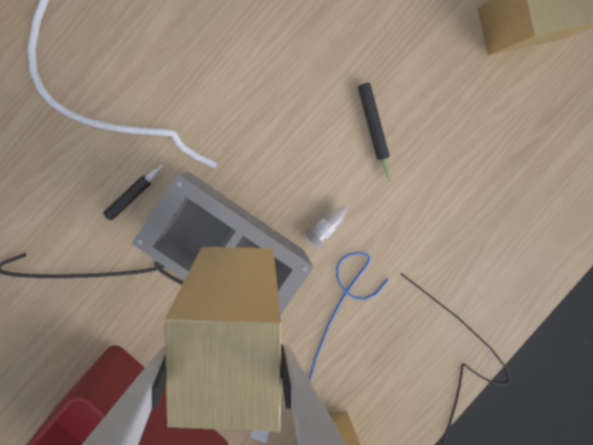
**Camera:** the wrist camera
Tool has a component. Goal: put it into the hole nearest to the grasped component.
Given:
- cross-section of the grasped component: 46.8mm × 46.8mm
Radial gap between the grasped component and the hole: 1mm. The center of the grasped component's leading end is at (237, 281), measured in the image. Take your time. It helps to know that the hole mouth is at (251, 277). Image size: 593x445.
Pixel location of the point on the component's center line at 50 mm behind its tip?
(229, 332)

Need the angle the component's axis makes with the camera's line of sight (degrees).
28°

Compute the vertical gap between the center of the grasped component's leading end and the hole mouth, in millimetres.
42.1 mm

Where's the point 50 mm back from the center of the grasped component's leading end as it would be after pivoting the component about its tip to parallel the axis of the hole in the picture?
(234, 324)

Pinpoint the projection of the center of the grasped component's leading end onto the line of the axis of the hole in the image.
(251, 303)

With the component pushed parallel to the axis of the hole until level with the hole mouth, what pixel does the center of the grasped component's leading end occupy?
(239, 259)

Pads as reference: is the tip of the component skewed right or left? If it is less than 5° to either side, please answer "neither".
neither

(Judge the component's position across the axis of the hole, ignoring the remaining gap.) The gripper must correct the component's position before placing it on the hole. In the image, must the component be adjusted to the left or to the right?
To the right

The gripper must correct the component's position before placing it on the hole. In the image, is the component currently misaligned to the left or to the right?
To the left

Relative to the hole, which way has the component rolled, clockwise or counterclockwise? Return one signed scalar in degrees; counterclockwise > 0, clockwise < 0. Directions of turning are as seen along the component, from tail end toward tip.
34

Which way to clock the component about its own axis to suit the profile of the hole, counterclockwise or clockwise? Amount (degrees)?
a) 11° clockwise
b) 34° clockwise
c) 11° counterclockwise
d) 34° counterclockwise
b

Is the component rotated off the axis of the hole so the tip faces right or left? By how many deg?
Right, 2°

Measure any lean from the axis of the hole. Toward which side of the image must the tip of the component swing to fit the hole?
Left

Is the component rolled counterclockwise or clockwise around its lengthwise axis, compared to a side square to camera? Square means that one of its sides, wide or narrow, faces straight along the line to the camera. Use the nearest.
Counterclockwise

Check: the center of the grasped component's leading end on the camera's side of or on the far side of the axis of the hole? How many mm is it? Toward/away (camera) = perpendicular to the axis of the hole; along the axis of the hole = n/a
Camera's side, 14.3 mm

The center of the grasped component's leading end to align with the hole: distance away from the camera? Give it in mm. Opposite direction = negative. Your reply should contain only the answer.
14.3

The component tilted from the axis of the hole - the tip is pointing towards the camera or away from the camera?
Towards
